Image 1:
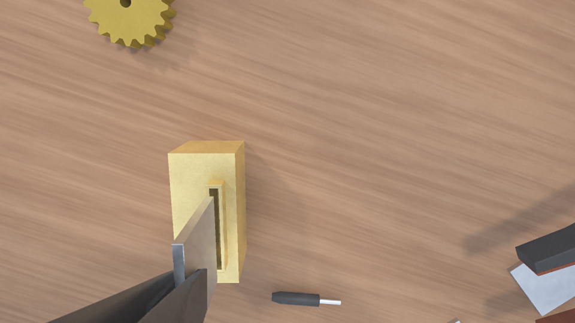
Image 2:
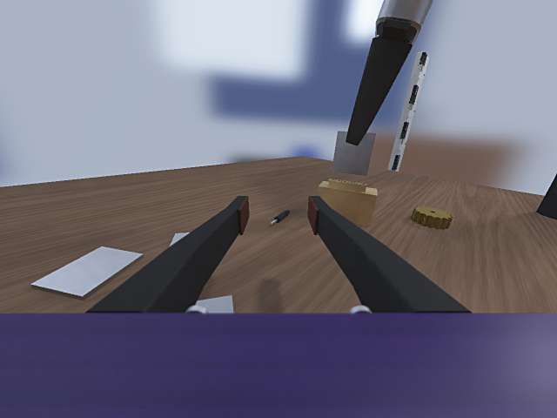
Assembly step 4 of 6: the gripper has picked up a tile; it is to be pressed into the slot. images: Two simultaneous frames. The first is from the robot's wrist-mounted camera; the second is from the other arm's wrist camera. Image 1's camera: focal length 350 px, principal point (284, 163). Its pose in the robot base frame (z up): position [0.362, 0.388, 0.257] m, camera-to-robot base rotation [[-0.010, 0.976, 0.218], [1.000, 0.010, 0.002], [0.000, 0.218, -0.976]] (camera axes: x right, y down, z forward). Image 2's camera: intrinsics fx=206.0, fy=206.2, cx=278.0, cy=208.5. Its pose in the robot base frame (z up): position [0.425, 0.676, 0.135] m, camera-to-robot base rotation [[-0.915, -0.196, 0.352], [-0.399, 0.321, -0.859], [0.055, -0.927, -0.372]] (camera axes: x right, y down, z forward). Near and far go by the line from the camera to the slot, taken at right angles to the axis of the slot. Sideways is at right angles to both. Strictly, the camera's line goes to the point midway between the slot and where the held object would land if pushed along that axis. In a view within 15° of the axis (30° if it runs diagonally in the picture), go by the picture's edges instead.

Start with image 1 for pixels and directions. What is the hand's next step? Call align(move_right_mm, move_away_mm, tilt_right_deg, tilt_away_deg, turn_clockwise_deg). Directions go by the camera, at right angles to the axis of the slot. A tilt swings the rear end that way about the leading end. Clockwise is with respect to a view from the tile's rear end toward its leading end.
align(-0.4, -0.1, 0, 0, 0)

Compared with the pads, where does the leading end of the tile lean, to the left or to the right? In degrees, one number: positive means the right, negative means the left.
0.0

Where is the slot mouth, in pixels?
(215, 230)

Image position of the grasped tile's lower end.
(211, 239)

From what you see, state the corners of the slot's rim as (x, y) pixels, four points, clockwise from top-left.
(208, 188), (218, 188), (221, 269), (212, 269)

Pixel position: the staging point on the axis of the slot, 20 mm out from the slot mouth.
(208, 245)

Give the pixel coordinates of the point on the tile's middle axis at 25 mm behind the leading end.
(201, 261)

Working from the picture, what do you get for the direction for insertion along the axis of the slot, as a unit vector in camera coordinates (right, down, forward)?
[0.00, -0.22, 0.98]

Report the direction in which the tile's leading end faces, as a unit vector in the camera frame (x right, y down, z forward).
[0.00, -0.22, 0.98]

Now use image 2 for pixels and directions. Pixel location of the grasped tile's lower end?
(348, 173)

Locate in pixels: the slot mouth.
(347, 181)

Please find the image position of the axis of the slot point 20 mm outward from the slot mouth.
(349, 168)

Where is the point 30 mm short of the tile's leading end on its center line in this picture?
(352, 153)

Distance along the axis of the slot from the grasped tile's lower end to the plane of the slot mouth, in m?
0.0131 m

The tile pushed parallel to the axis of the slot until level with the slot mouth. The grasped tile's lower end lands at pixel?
(347, 181)

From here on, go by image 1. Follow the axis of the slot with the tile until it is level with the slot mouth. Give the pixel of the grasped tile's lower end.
(216, 230)
